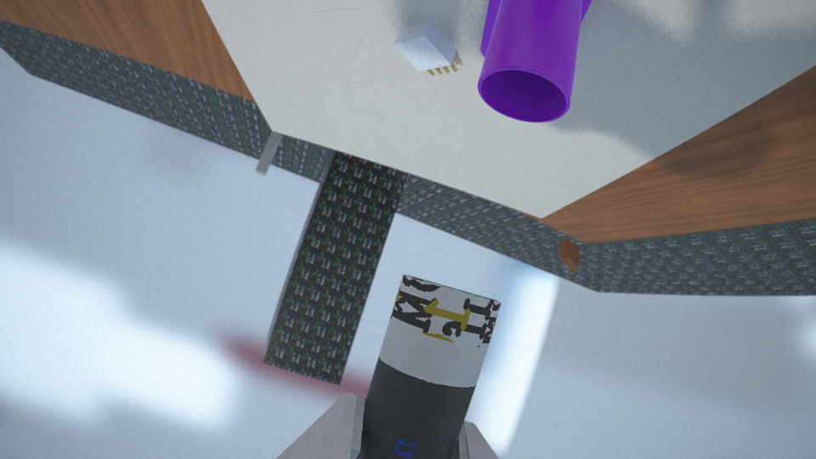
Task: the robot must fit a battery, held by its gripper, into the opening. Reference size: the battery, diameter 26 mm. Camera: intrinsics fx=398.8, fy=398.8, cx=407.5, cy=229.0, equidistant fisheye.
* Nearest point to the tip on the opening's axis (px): (472,295)
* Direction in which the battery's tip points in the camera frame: [0.28, -0.95, 0.11]
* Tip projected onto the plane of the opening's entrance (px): (507,86)

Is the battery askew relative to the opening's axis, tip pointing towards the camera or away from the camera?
Towards

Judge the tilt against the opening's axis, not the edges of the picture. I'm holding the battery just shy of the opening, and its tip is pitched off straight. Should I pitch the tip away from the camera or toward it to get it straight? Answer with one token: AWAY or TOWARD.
AWAY
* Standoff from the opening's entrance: 61.5 mm

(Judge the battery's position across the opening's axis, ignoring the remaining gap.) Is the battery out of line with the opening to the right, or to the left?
left

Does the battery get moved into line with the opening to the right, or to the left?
right
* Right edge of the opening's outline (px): (564,109)
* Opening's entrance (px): (523,97)

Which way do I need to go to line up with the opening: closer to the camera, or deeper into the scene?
Deeper into the scene.
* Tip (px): (452,287)
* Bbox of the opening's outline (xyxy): [480, 70, 566, 121]
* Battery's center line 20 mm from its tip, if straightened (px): (428,363)
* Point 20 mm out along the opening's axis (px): (510,153)
